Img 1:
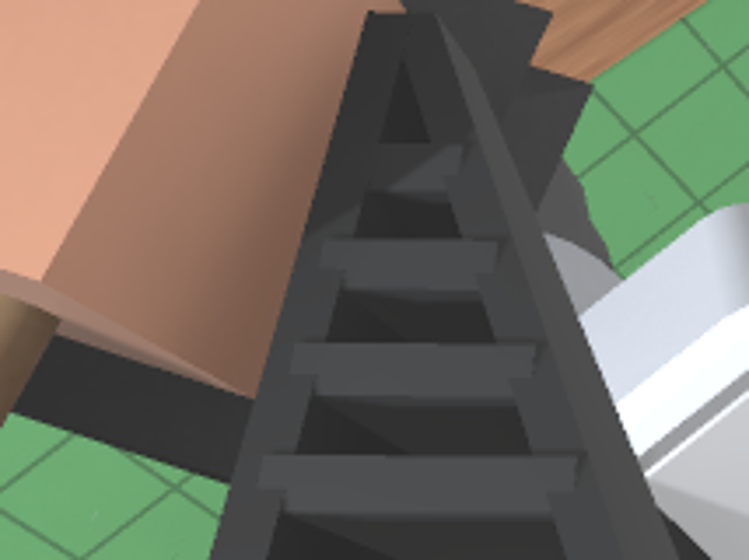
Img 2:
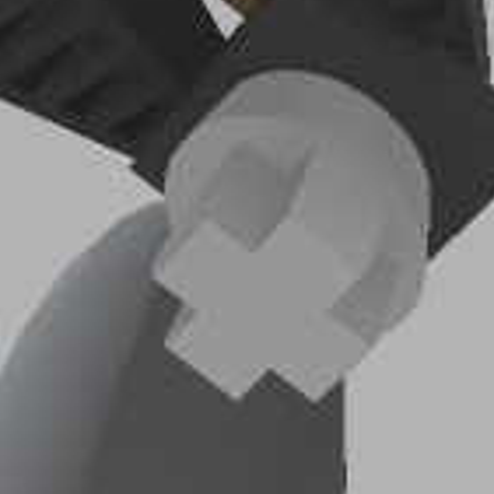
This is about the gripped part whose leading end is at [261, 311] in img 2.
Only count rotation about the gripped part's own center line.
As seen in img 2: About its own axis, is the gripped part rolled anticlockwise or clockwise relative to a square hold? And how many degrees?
17.2° anticlockwise
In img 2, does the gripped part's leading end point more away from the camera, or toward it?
toward
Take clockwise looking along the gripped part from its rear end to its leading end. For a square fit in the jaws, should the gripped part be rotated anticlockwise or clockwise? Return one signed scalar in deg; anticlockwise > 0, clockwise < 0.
+17.2
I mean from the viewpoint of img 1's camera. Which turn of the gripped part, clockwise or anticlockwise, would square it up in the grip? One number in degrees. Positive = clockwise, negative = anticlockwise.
-17.2
